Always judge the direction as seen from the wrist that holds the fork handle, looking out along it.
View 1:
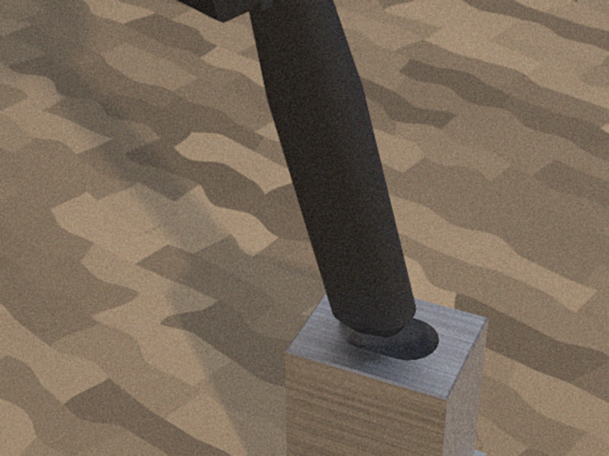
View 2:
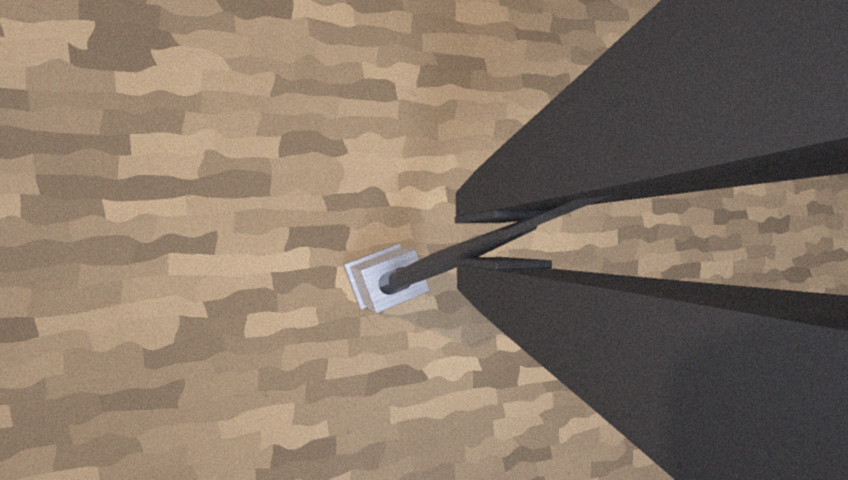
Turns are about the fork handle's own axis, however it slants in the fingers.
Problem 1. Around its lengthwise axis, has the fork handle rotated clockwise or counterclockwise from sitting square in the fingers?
Counterclockwise
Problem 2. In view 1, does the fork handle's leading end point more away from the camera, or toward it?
Away
